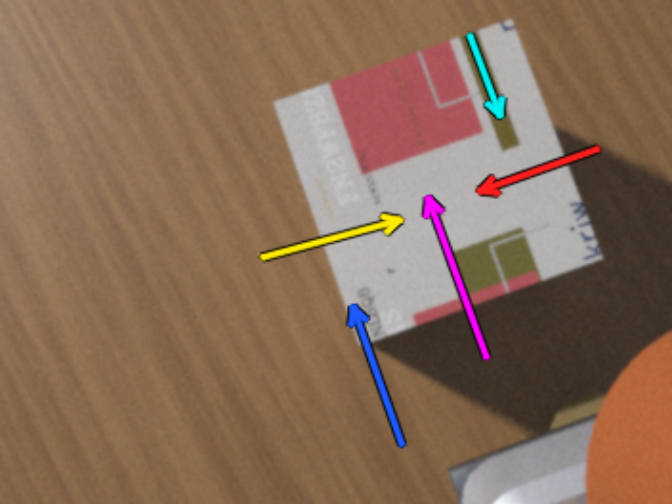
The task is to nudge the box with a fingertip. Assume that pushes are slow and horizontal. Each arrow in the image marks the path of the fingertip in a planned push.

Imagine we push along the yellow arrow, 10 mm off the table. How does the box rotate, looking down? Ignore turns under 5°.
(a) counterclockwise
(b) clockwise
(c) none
c
